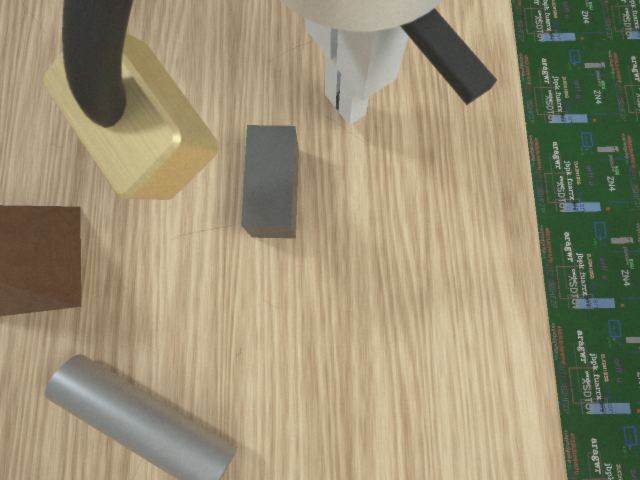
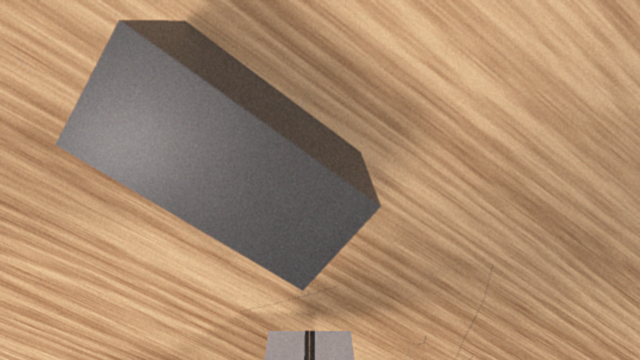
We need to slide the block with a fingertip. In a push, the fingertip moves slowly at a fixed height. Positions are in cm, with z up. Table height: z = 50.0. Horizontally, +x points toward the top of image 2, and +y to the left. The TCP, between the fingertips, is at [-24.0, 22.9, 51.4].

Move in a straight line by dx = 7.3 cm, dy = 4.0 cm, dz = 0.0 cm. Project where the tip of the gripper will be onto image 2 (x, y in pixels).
[118, 93]

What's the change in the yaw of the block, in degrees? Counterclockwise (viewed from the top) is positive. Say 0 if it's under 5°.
-12
